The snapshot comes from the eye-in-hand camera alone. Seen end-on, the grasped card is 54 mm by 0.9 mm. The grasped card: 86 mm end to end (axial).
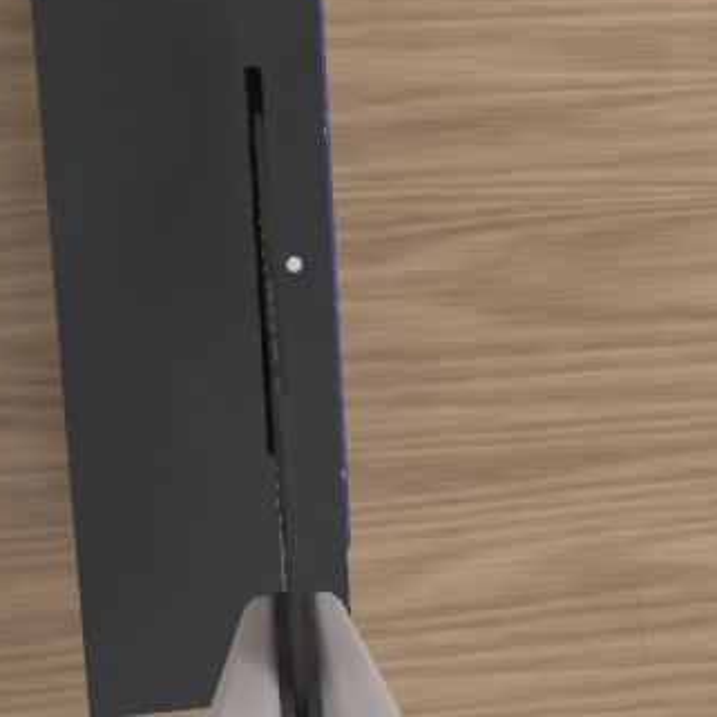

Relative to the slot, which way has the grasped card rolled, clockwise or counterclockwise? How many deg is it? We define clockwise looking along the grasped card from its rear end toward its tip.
0°
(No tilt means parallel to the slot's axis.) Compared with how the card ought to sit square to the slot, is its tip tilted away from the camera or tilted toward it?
Away from the camera
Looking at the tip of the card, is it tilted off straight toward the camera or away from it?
Away
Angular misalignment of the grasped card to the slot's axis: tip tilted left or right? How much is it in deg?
1° right
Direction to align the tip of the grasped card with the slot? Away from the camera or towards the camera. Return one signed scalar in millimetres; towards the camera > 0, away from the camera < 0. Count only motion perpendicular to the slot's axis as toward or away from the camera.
+0.2
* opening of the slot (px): (264, 265)
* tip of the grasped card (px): (270, 326)
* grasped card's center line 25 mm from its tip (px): (277, 409)
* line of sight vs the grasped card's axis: 21°
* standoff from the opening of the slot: 18.3 mm
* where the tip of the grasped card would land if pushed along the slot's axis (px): (262, 267)
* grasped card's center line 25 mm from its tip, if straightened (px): (284, 423)
